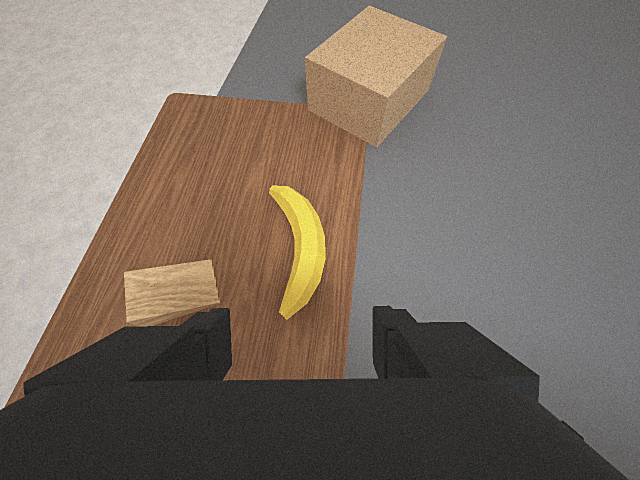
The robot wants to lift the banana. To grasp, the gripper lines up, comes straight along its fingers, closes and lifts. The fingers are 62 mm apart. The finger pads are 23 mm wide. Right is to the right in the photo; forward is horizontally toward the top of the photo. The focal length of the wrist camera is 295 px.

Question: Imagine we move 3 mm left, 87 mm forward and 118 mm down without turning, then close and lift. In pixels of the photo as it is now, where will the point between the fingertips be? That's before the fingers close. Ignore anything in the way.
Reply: (310, 256)

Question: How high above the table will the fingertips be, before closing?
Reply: 14 mm

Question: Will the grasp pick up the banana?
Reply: Yes.

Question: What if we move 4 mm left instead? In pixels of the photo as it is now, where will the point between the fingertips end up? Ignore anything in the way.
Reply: (291, 336)

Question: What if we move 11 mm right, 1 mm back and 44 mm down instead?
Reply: (326, 348)

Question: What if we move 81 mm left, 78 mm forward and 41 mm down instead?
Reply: (191, 225)

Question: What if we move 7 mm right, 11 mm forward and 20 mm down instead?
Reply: (318, 320)
